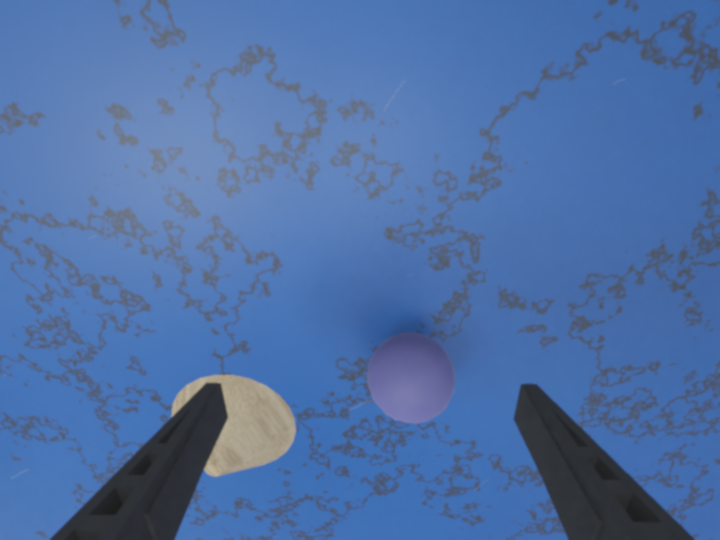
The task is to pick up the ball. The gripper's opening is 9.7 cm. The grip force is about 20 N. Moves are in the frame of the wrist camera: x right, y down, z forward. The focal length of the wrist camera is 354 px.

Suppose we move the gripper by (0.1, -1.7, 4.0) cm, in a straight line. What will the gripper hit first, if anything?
Nothing

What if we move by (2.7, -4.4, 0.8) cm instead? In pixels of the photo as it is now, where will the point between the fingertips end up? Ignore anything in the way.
(445, 267)

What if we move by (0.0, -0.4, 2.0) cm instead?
(367, 372)
